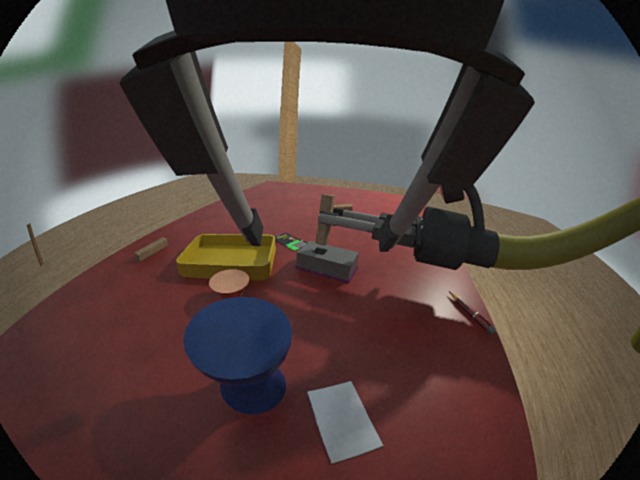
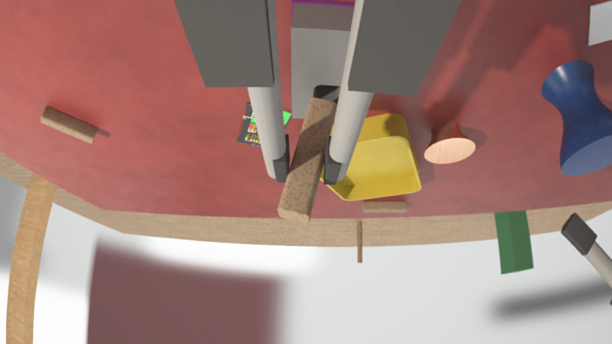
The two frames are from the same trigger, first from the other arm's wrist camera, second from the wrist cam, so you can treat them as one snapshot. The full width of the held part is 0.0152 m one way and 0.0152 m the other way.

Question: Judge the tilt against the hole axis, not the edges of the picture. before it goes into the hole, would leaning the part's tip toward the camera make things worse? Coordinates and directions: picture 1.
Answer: yes
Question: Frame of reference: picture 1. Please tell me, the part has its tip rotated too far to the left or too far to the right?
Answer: Too far to the left.
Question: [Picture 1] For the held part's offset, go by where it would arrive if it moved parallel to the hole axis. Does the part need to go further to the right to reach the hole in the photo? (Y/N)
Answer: N
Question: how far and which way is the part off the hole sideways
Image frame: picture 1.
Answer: 2.3 mm right
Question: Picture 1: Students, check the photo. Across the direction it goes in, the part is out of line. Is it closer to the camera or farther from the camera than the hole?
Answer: Farther
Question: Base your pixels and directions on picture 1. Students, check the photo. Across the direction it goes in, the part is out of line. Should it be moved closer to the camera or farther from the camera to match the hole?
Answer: Closer
